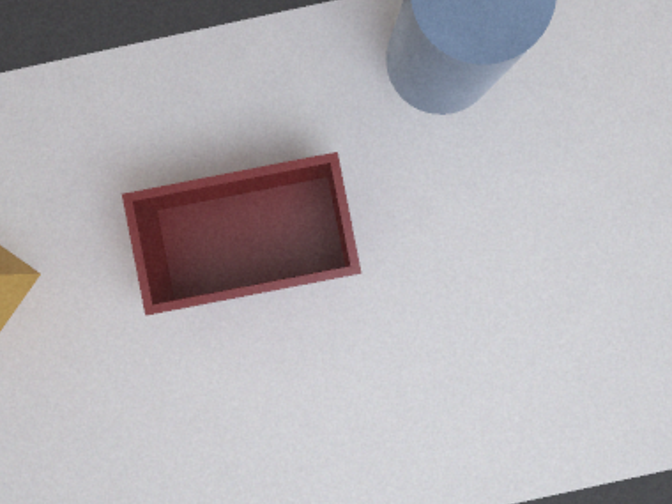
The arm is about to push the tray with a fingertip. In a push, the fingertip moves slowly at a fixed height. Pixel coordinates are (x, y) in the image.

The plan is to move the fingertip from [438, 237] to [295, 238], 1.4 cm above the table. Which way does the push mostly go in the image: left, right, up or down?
left

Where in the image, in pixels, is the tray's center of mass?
[247, 236]

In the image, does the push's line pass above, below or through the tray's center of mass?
Through it

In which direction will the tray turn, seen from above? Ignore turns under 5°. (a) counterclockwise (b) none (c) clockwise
b
